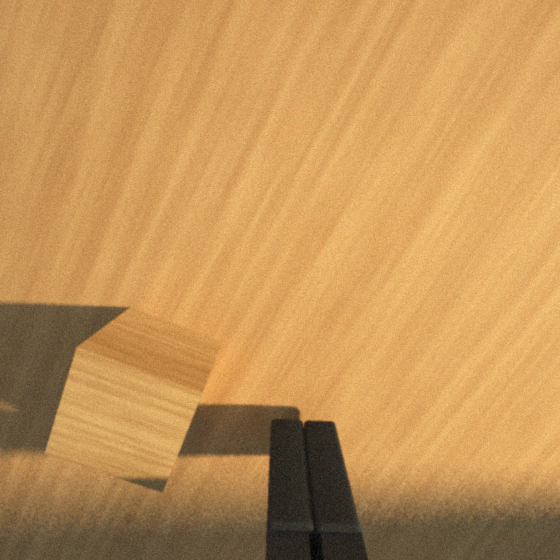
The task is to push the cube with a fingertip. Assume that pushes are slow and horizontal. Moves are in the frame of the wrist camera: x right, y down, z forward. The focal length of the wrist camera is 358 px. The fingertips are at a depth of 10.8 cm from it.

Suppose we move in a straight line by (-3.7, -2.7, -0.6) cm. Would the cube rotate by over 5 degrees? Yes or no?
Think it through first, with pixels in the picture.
The push goes from (301, 445) to (171, 360).
In the picture, it goes mostly left.
The center of mass is at (145, 390). Projected to the push's height, it's at (154, 376).
The push's line passes above the center of mass.
Pushing left, above the center of mass, turns it counterclockwise.
Answer: Yes
